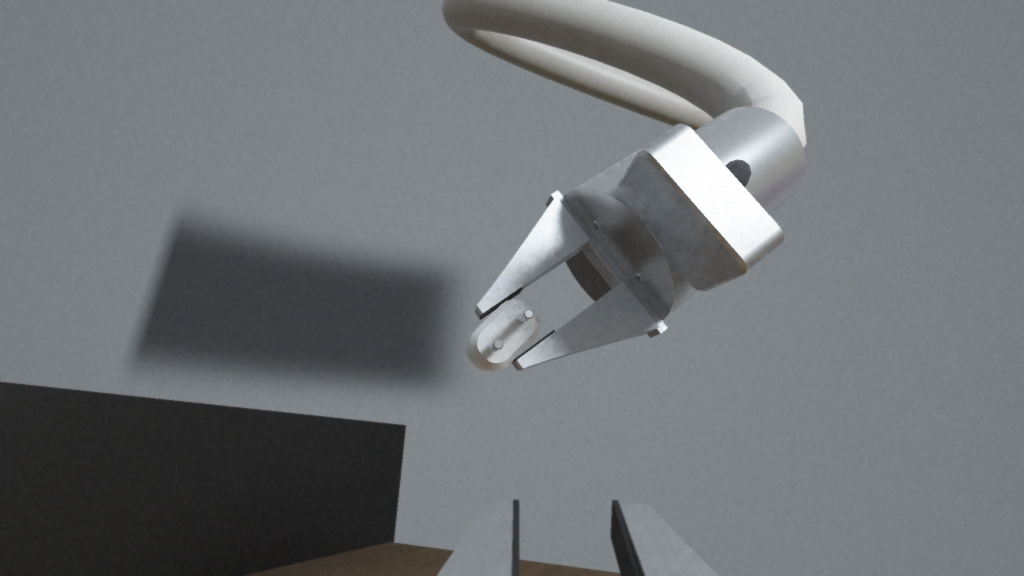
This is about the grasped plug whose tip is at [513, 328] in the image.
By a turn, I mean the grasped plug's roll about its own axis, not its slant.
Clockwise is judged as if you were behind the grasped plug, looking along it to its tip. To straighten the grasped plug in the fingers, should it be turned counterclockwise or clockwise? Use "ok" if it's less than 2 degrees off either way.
Counterclockwise

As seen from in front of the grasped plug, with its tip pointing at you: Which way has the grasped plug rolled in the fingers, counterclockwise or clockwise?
Counterclockwise

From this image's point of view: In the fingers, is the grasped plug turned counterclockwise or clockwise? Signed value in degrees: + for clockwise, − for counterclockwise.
-9

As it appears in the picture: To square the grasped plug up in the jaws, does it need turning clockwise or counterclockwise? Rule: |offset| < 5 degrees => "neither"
Clockwise
